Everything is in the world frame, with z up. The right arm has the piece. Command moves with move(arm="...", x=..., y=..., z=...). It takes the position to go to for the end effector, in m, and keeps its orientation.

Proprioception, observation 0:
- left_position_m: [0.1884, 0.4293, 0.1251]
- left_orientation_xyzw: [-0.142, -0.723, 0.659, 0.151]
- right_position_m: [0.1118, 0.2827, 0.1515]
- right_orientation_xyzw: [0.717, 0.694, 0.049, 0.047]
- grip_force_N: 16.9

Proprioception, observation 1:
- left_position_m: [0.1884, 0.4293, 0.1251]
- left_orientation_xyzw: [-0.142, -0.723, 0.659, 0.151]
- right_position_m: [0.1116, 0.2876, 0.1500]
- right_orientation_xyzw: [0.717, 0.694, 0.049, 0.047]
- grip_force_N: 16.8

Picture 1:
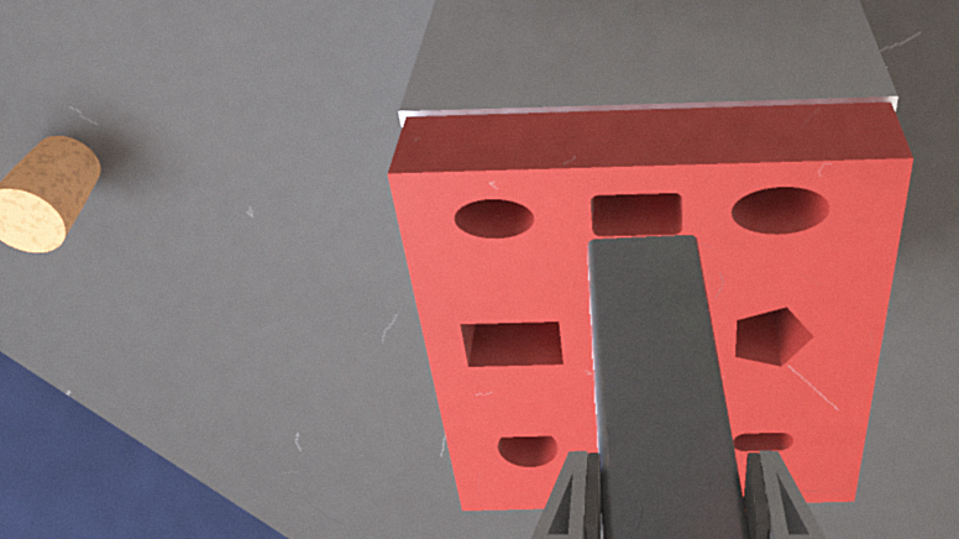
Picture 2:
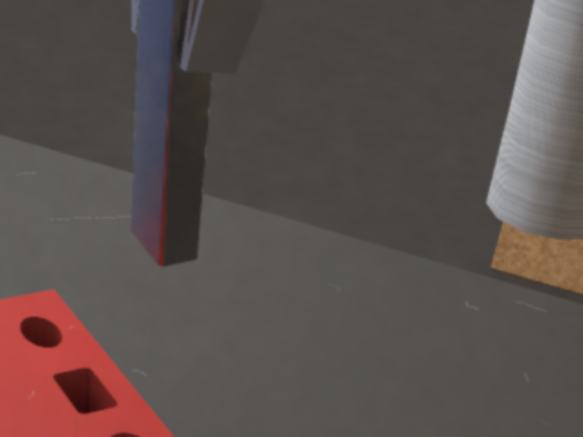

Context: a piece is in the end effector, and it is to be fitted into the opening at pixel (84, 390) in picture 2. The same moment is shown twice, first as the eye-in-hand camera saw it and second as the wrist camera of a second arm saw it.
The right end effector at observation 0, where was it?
[0.1118, 0.2827, 0.1515]
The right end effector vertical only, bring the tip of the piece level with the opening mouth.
move(arm="right", x=0.1116, y=0.2876, z=0.1094)
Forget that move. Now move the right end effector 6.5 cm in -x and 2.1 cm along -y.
move(arm="right", x=0.0466, y=0.2666, z=0.1500)
